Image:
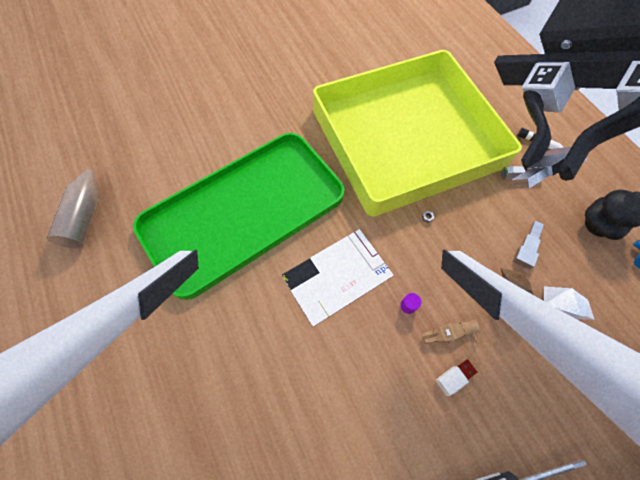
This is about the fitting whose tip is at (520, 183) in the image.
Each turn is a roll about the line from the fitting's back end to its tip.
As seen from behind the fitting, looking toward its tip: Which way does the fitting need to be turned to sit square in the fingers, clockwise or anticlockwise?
Anticlockwise

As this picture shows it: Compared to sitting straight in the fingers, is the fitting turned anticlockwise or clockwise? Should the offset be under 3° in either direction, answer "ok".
Anticlockwise
